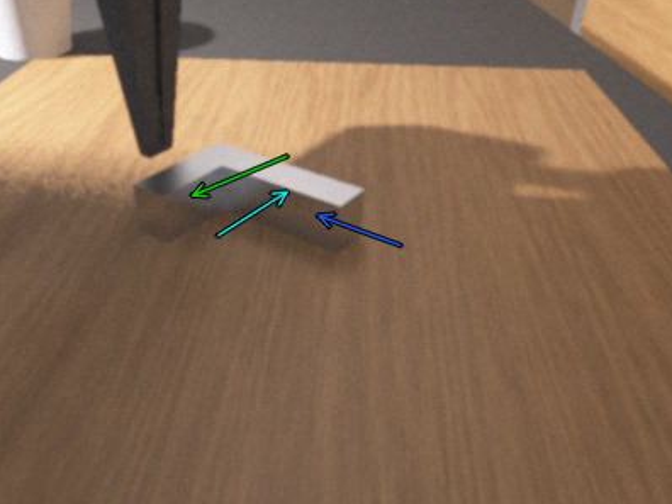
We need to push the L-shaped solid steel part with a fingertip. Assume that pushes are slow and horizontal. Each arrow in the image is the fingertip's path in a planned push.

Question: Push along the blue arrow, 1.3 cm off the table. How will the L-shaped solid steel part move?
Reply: It slides along with almost no turn.
